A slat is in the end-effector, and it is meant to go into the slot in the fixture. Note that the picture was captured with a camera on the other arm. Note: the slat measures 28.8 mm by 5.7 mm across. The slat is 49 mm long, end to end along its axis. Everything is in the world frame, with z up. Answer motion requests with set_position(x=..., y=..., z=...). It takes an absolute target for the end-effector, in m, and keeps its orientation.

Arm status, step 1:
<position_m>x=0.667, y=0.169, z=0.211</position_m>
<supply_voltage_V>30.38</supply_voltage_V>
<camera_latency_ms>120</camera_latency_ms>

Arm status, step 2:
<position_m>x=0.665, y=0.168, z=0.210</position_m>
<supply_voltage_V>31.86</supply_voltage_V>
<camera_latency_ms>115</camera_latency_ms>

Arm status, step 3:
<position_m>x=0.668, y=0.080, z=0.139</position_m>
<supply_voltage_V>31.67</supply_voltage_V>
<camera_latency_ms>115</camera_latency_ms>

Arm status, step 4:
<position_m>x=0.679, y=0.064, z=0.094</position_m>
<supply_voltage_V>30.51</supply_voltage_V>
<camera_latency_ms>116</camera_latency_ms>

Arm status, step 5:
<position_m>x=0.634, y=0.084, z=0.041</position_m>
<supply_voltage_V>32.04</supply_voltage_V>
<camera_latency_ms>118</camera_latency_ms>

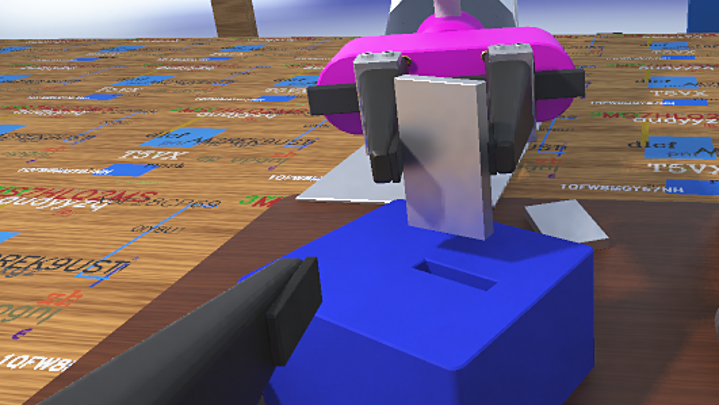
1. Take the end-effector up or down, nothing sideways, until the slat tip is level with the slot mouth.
set_position(x=0.634, y=0.084, z=0.031)
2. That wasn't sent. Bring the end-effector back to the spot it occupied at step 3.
set_position(x=0.668, y=0.080, z=0.139)
